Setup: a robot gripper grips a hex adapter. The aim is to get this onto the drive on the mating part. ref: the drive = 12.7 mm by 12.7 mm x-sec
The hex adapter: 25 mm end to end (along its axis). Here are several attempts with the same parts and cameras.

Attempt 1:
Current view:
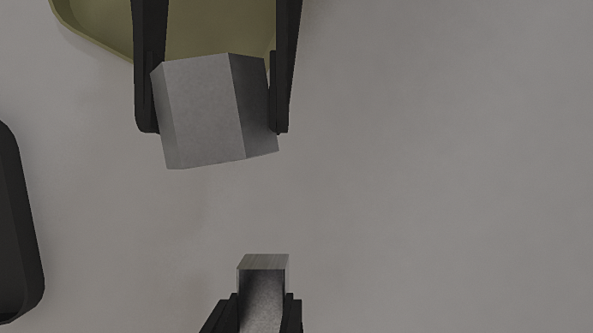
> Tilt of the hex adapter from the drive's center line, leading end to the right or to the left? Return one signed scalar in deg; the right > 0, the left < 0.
9

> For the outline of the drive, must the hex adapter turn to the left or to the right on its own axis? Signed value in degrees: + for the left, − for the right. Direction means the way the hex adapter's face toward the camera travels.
-25

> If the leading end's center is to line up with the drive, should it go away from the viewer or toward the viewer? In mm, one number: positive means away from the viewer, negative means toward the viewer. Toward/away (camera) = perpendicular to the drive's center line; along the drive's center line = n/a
-2

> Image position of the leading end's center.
(223, 160)

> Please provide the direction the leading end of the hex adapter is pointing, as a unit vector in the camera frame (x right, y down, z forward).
[0.16, 0.98, 0.09]

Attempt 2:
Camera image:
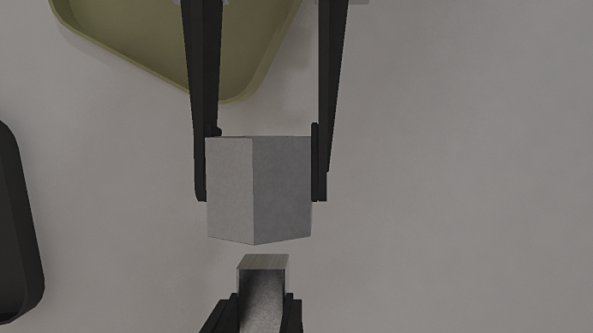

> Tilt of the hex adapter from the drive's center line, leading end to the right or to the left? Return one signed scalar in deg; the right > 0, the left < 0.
0

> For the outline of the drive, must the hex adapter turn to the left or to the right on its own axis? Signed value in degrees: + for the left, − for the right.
0

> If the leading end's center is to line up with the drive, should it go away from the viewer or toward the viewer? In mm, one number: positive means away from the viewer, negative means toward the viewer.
0

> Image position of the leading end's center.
(263, 229)

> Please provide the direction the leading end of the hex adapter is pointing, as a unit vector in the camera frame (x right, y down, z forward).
[0.00, 1.00, 0.09]

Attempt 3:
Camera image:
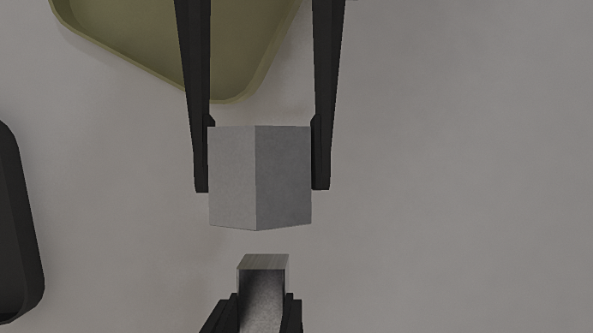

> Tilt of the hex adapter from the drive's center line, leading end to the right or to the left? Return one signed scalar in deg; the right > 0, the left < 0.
0

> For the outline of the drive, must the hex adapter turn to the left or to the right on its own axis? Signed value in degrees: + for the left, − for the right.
2

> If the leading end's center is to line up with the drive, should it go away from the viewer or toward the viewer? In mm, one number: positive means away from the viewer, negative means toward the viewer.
-1

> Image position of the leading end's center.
(264, 219)

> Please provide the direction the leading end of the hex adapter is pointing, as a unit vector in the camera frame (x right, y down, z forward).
[0.01, 1.00, 0.05]

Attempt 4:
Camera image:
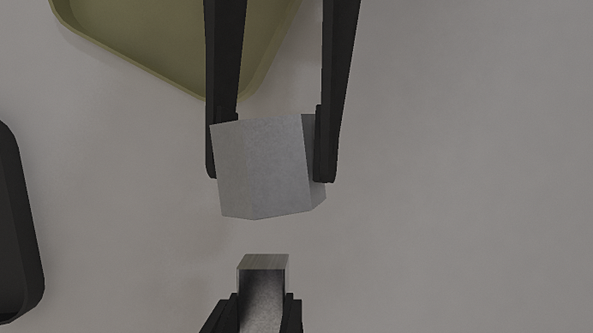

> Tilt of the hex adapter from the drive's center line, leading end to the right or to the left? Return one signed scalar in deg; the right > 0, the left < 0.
6

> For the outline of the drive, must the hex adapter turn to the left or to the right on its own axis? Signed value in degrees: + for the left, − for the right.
-15

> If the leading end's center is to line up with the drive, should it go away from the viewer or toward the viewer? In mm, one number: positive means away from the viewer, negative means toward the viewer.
-5

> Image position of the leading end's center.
(276, 207)

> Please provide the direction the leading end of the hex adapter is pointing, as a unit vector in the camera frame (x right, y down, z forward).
[0.11, 0.99, 0.08]

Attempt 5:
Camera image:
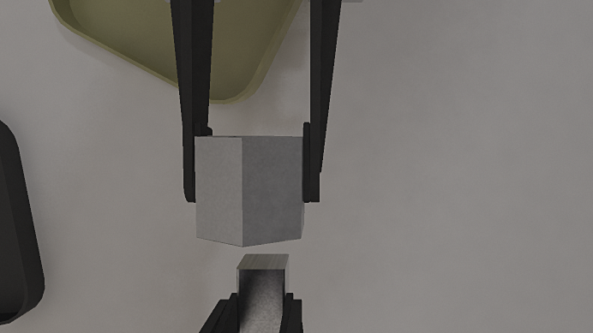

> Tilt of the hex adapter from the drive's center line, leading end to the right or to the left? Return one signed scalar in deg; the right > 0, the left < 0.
-1

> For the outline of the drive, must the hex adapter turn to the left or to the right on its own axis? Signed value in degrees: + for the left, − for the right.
0

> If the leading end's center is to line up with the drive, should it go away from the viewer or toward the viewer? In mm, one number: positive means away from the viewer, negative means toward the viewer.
1

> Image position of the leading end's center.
(254, 230)

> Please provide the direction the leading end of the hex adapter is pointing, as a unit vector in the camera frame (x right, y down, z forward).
[-0.01, 1.00, 0.08]

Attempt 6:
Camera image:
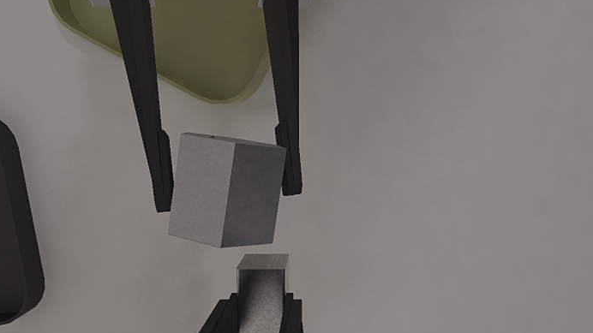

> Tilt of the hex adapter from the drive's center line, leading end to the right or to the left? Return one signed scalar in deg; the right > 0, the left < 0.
-9

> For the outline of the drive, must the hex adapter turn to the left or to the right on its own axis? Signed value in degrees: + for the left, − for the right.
13

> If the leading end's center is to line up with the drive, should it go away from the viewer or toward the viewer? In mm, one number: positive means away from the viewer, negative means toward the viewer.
-2

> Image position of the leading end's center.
(222, 231)

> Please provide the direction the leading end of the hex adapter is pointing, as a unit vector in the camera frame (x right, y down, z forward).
[-0.15, 0.99, 0.06]

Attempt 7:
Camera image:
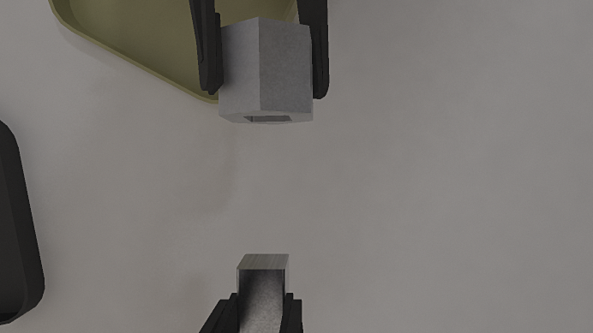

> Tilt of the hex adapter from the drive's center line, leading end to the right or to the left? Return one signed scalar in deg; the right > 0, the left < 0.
0

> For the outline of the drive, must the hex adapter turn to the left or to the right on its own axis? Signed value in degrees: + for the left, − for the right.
-1

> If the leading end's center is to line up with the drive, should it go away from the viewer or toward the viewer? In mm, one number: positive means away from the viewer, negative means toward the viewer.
-14

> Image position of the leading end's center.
(268, 118)

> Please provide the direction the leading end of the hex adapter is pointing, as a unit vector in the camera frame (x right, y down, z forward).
[0.02, 1.00, -0.03]
